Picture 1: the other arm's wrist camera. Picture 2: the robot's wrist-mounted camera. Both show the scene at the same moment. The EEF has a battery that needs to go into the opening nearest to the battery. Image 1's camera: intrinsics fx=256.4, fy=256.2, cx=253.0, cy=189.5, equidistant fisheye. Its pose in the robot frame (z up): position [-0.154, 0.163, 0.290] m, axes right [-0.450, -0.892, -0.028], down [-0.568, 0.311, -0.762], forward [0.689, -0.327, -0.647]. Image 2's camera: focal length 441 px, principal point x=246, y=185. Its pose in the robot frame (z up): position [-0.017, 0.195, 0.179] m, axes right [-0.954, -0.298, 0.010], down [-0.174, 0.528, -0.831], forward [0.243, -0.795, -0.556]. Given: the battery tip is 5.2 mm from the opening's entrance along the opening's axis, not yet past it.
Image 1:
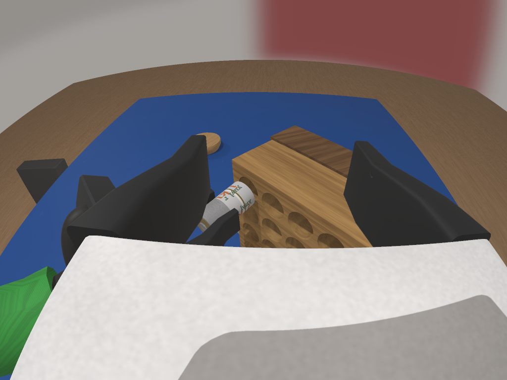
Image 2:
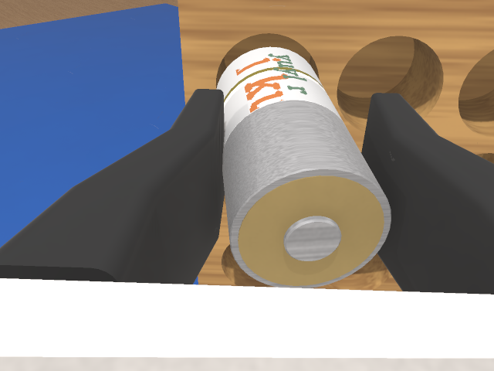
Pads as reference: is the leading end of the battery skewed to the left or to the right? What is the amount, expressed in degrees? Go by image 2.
Left, 8°

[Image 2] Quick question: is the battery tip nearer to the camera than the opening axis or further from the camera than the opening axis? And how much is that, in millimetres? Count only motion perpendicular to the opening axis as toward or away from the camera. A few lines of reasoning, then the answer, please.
Image 2: leading end at x=267, y=98, opening at x=267, y=86
Image 1: leading end at x=244, y=193, opening at x=248, y=189
Let g be the gap along the axis, d the offset away from image 2's camera, and s the offset to the right in image 2
s ≈ 0.0 mm
In image 2 it looks 2.9 mm out along the axis: 0.36 g + 0.93 d = 2.9
In image 1 it looks 4.9 mm out along the axis: 0.88 g + 0.34 d - 0.34 s = 4.9
Solving: g = 5.1 mm, d = 1.1 mm
=> Further, 1.1 mm

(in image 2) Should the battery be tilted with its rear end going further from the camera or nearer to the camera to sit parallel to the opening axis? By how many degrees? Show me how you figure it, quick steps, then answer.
If it were straight, the battery would be seen about 23° from end-on
It's seen about 27° from end-on
Its rear end leans 27 - 23 = 4° further from the camera, so its leading end points nearer to the camera
=> Nearer, 4°

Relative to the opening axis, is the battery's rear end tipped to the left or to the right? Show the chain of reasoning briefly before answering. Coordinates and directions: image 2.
Leading end at x=267, y=98
50 mm back along its center line: x=311, y=236
If it were straight, that would be at x=268, y=224
The difference has a component of 43.3 px to the right
At about 6.41 px/mm, that's 43.3 / 6.41 = 6.8 mm
Its rear end leans asin(6.8 / 50) = 8° that way, so its leading end points to the left
=> Right
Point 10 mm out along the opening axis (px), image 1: x=239, y=194
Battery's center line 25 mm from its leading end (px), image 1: x=225, y=209
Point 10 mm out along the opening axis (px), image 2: x=267, y=101
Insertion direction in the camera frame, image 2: [0.03, -0.56, 0.83]
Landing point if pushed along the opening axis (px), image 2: x=267, y=90
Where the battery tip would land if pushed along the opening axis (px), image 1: x=248, y=190
